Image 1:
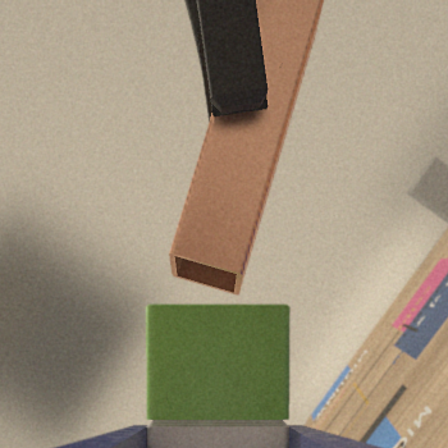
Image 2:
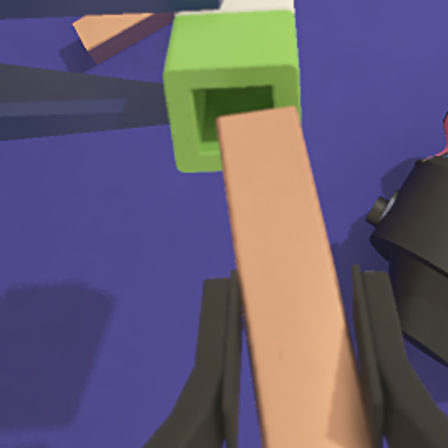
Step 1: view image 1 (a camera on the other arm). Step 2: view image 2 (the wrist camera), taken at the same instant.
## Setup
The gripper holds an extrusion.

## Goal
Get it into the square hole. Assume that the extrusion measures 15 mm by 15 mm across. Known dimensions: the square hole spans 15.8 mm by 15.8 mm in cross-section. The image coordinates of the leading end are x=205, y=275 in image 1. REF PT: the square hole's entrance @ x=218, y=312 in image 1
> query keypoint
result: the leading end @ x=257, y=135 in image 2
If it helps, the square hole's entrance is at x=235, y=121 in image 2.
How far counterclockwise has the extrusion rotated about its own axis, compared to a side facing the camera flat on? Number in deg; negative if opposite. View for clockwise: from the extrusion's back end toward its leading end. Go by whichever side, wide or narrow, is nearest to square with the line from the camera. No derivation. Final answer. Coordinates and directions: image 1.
-5.0

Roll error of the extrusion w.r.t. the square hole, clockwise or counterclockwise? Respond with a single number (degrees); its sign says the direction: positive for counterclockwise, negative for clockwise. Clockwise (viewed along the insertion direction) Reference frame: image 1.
0.0

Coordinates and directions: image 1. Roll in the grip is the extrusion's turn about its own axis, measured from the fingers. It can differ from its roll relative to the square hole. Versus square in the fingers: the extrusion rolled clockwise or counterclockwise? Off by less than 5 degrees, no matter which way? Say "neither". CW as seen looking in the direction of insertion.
neither

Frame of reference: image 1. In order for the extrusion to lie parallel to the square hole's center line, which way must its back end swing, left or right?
left

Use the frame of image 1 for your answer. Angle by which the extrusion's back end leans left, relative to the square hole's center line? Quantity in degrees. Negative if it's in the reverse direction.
-16.4

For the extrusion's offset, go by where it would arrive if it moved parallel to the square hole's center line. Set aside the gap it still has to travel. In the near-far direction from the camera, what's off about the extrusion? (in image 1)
It's too far from the camera.

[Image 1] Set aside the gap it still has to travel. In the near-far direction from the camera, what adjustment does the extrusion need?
Move it nearer the camera.

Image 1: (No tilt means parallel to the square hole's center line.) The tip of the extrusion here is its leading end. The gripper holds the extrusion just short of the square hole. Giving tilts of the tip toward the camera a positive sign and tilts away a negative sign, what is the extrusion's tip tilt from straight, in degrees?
+8.1°
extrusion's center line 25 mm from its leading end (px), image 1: x=239, y=161
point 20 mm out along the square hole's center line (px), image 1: x=218, y=209
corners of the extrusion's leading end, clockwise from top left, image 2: x=215, y=117, x=296, y=105, x=297, y=152, x=221, y=163
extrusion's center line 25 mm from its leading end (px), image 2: x=281, y=259
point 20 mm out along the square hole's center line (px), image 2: x=231, y=191
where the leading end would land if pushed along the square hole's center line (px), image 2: x=258, y=109
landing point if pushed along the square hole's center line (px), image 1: x=205, y=315
